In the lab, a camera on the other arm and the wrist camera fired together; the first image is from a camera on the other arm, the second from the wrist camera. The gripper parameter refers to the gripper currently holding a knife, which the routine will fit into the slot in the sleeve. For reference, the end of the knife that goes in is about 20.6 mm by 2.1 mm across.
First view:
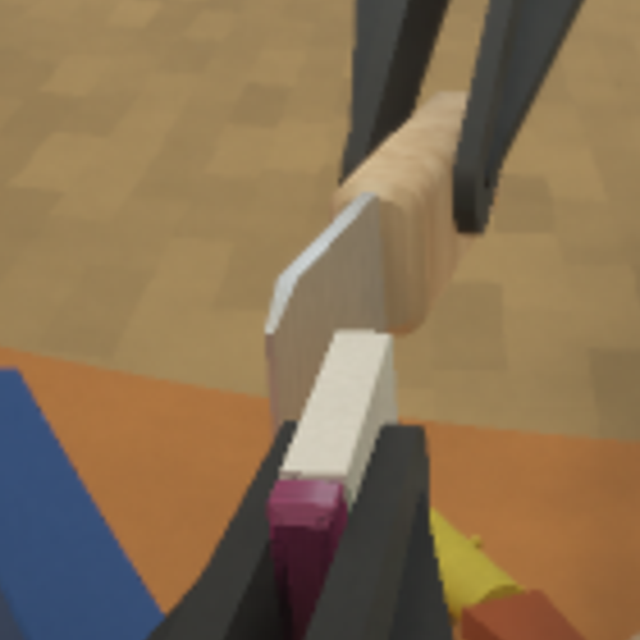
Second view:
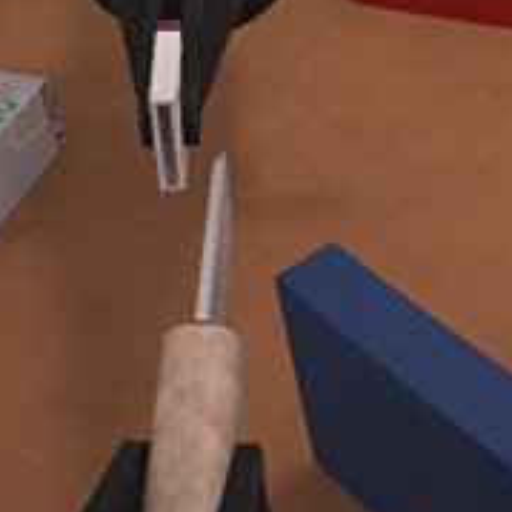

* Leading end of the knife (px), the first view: (273, 388)
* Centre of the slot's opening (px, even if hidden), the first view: (371, 436)
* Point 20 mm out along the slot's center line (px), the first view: (396, 355)
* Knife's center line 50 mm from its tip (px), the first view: (379, 258)
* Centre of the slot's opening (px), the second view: (168, 146)
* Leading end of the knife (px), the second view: (225, 177)
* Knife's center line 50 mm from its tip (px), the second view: (206, 370)
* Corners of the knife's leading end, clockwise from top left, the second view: (220, 152), (225, 152), (229, 200), (224, 200)
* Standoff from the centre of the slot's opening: 11.2 mm
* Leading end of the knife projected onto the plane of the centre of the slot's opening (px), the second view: (224, 145)
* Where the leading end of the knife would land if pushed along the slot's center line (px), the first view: (252, 435)

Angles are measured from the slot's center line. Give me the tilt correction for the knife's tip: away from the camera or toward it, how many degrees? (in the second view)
Away from the camera, 5°

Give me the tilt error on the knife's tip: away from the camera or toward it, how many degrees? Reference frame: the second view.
Toward the camera, 5°

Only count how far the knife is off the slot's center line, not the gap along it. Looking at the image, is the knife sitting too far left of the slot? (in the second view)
No

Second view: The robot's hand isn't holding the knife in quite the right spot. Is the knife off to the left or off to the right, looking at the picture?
It's off to the right.

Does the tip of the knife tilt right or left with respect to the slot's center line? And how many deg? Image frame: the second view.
Right, 5°

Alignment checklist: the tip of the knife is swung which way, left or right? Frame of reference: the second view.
right

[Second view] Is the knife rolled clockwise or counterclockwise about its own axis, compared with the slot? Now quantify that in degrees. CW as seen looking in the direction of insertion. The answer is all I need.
Clockwise, 1°

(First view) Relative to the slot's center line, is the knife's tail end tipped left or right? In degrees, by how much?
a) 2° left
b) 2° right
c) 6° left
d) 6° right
d

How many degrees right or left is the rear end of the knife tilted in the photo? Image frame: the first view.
6° right.

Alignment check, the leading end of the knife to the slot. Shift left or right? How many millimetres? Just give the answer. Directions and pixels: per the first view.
Right, 11.1 mm

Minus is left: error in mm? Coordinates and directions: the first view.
-11.1 mm
